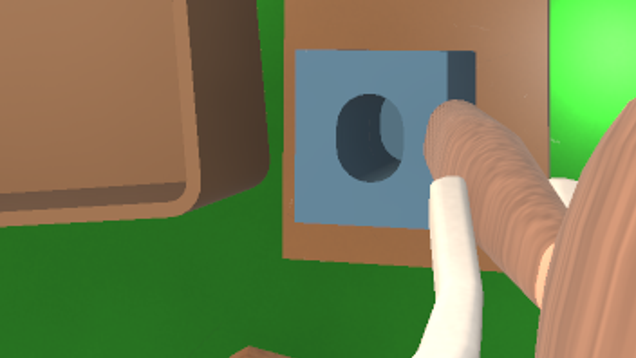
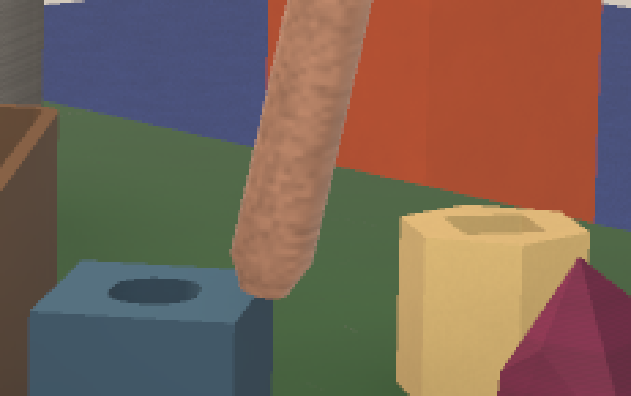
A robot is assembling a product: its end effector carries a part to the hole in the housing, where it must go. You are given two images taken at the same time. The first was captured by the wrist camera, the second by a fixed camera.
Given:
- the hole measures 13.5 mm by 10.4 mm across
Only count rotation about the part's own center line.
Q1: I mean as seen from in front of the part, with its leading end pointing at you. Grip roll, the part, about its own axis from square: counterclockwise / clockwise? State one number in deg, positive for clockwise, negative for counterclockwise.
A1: -12

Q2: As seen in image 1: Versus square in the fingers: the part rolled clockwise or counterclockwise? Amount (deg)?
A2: 12 deg clockwise

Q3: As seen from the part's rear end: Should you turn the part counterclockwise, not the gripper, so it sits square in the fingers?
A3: Yes
